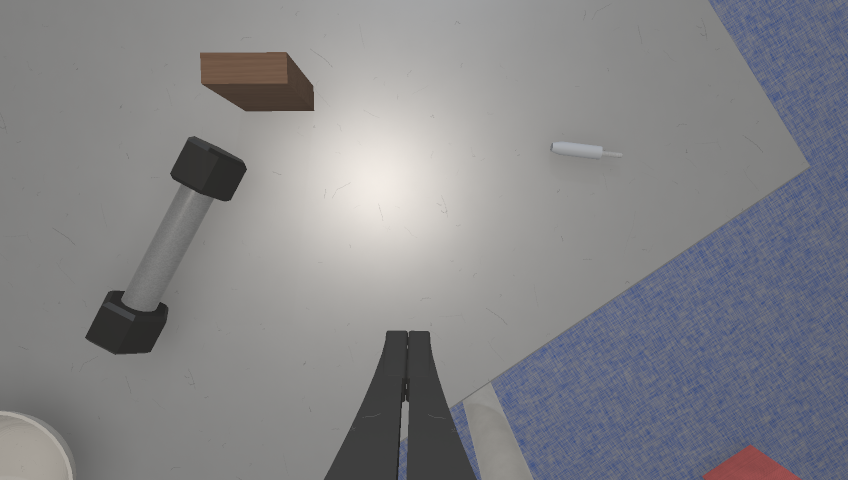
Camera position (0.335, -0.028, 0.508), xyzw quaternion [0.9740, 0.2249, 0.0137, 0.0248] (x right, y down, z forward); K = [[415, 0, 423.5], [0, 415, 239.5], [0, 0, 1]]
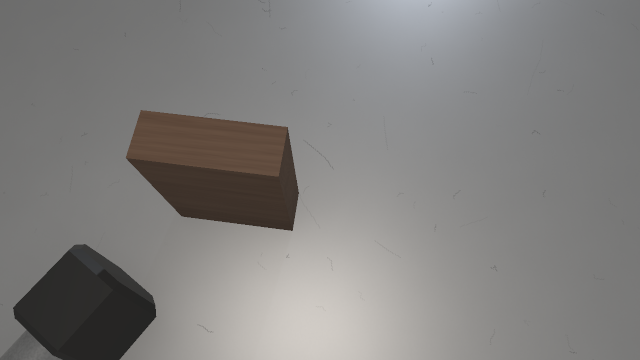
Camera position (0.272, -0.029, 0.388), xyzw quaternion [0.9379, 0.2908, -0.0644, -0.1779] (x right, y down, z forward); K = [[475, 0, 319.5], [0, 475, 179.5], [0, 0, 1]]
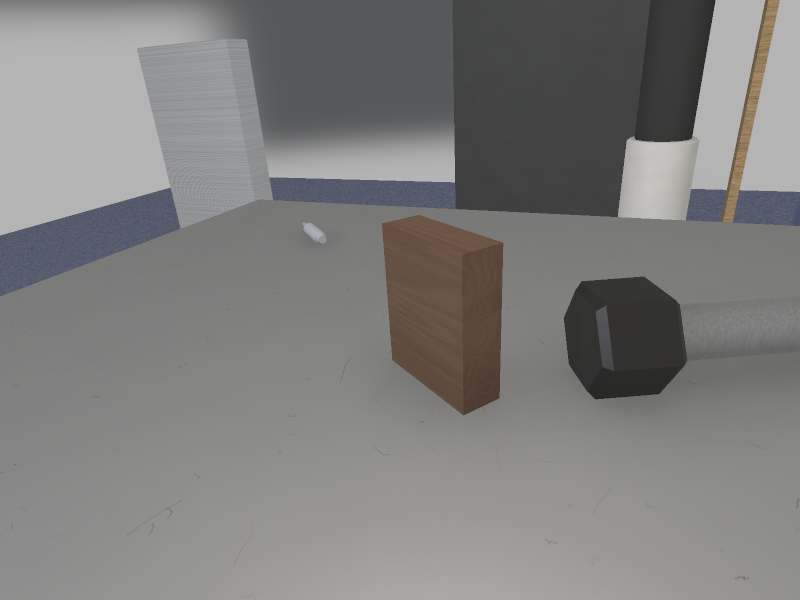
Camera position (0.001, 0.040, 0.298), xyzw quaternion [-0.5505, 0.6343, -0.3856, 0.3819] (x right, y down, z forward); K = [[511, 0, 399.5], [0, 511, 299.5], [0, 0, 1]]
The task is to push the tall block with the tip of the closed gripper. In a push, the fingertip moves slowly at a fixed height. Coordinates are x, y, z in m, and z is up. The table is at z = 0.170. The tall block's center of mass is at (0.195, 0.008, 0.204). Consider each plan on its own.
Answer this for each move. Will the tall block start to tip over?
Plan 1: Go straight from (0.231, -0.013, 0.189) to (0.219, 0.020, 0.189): No
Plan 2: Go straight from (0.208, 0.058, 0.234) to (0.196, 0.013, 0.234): Yes
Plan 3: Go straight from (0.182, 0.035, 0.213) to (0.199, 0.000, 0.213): Yes
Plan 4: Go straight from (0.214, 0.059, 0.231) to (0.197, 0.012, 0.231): Yes
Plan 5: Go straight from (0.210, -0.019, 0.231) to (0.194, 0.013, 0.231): Yes
